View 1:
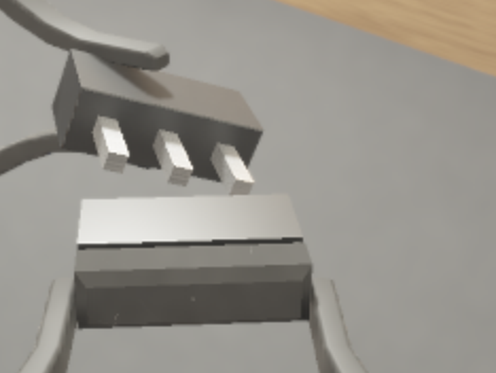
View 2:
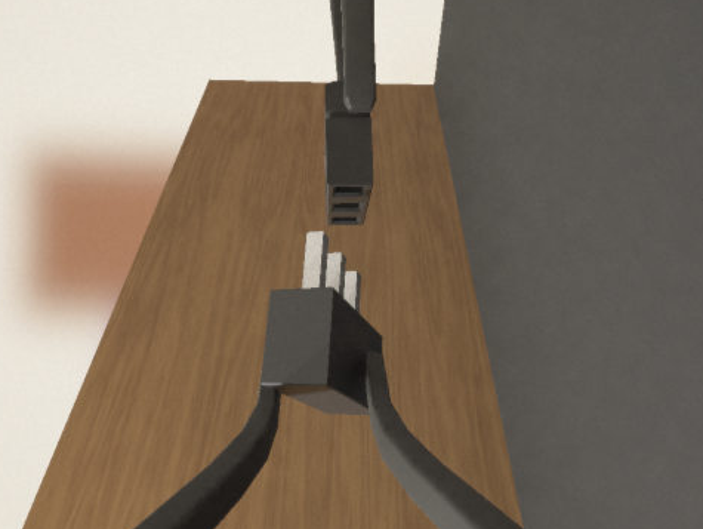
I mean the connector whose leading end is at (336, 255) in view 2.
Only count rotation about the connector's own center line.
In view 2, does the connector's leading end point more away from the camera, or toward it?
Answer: away

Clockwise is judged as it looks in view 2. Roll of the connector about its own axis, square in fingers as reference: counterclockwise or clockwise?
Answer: counterclockwise

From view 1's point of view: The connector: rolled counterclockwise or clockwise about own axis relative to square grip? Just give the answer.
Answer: clockwise
